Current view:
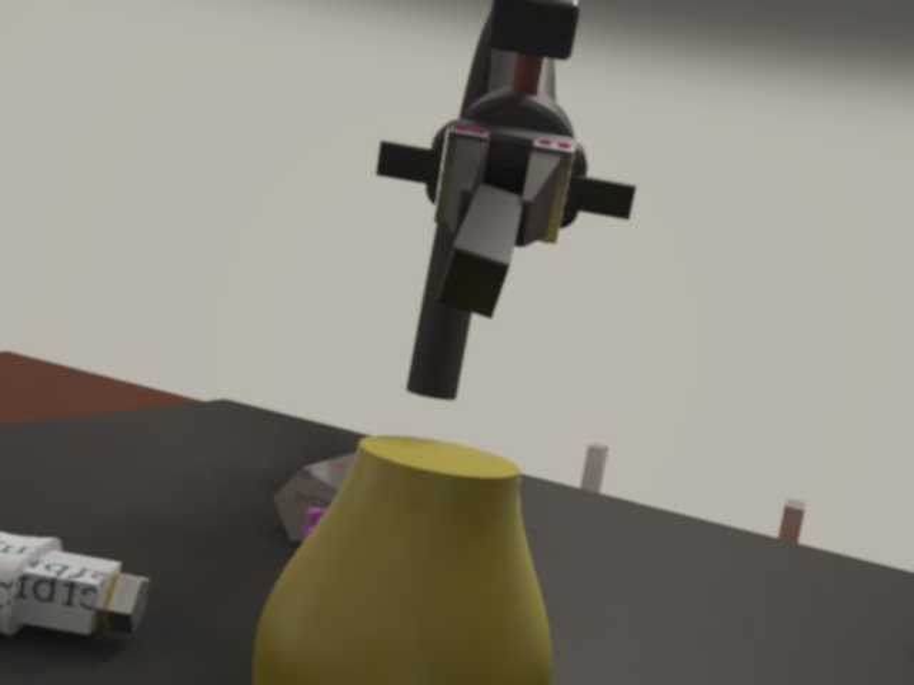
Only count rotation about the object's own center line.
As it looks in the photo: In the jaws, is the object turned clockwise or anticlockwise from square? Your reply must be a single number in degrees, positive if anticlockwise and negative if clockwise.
-8
